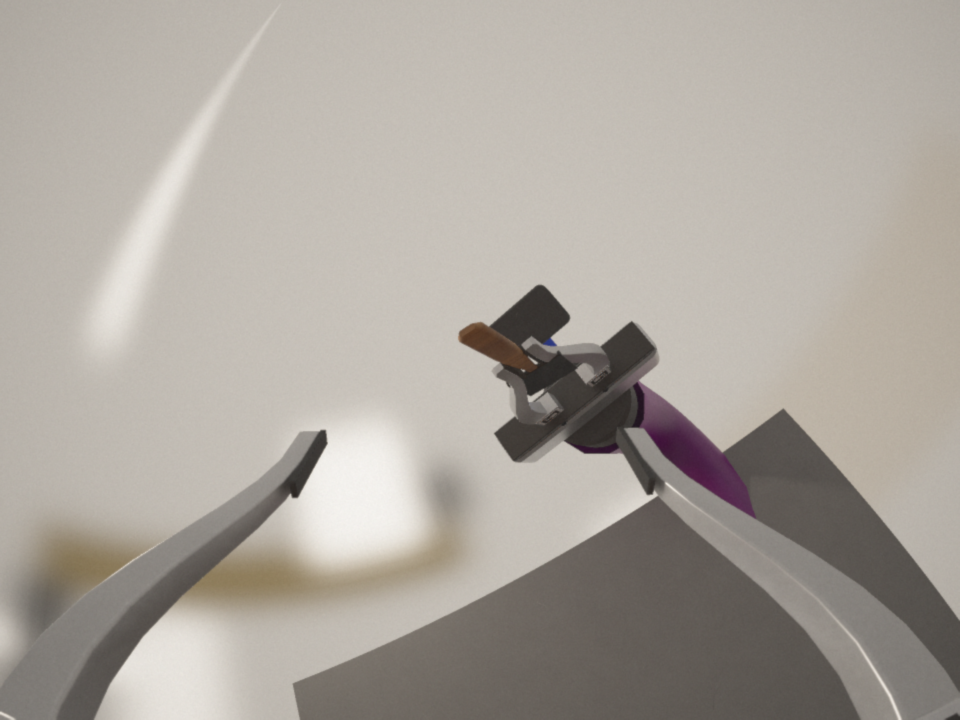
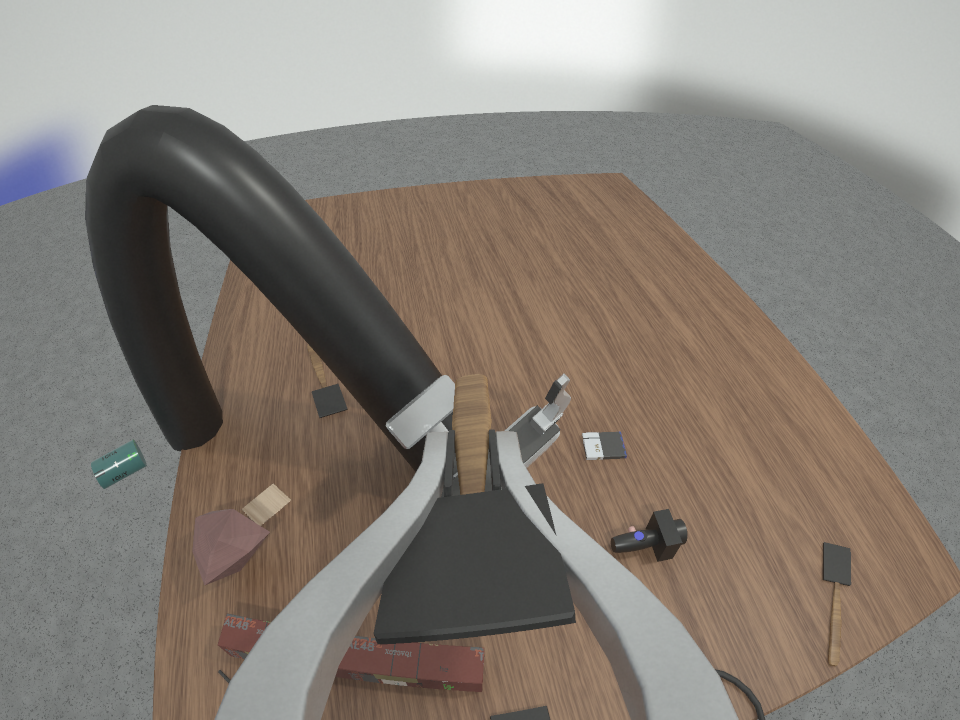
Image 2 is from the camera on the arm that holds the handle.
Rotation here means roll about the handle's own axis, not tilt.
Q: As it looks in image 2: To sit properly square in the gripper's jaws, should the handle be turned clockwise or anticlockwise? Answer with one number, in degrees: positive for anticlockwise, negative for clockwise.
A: -8.3
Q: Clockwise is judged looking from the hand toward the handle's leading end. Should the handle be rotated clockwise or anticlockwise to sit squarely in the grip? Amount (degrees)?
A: 8.3° clockwise
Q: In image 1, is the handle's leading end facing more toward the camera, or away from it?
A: Toward
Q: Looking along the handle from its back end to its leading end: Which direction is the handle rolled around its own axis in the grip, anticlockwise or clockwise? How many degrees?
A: 8.3° anticlockwise
